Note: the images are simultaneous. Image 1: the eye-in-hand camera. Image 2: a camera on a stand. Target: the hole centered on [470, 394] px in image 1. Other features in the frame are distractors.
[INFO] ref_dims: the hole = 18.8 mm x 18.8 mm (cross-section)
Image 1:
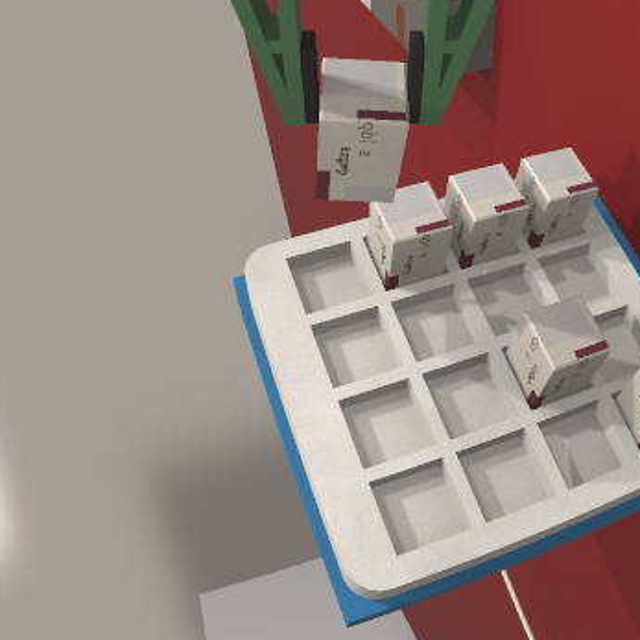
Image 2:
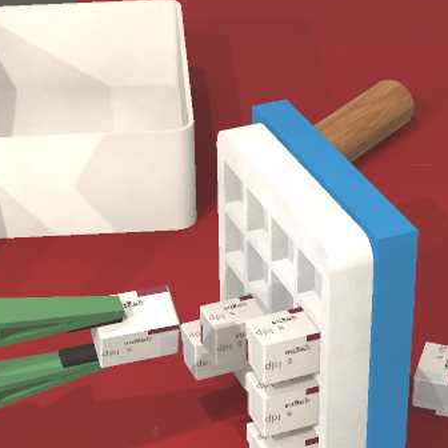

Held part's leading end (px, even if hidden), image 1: x=354, y=171
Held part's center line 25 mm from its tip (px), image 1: x=364, y=92
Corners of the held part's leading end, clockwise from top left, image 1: x=320, y=142, x=389, y=145, x=390, y=202, x=318, y=198
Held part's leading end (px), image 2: x=173, y=318
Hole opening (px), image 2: x=257, y=273
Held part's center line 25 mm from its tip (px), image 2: x=98, y=333
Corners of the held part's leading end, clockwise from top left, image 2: x=168, y=287, x=179, y=323, x=178, y=350, x=166, y=314
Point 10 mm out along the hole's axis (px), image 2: x=232, y=279
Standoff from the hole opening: 47 mm
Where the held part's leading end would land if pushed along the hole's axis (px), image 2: x=302, y=288
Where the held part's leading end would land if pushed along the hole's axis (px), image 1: x=351, y=287
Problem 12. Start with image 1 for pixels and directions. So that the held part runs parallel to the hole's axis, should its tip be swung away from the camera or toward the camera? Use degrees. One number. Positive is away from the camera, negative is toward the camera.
-4
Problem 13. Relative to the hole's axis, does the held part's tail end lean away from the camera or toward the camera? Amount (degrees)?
Toward, 4°
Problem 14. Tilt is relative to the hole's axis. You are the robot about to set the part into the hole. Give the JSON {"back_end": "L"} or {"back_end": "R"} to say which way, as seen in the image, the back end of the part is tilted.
{"back_end": "R"}
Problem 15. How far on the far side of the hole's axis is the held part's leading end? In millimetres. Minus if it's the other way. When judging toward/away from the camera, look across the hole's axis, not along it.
25
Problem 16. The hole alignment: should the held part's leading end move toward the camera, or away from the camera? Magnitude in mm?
Toward, 25 mm
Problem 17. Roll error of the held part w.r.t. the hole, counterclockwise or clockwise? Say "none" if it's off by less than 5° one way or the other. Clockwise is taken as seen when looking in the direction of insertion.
Clockwise
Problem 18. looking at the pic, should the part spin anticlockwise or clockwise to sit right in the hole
anticlockwise
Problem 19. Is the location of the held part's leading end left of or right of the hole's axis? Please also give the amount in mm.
Left, 35 mm
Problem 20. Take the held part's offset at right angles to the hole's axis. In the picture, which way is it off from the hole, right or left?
left
